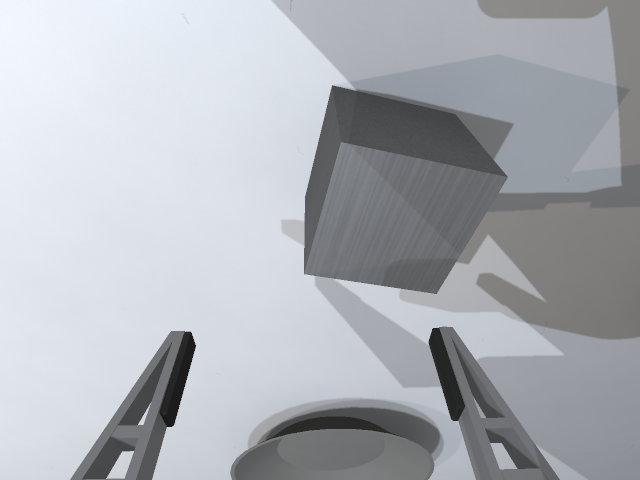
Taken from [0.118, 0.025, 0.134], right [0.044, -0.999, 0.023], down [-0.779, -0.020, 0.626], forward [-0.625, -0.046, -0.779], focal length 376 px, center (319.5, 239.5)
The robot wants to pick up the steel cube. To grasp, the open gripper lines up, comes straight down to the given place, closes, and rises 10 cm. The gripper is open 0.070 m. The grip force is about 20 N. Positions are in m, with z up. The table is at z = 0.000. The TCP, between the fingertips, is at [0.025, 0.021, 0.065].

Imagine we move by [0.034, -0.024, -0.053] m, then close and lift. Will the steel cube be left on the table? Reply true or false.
false

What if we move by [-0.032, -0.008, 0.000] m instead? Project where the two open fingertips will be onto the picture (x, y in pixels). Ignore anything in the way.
[232, 395] and [431, 391]

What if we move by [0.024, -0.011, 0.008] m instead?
[214, 302] and [502, 298]

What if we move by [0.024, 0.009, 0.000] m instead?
[143, 278] and [417, 274]

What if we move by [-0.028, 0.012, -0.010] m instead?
[179, 364] and [373, 360]
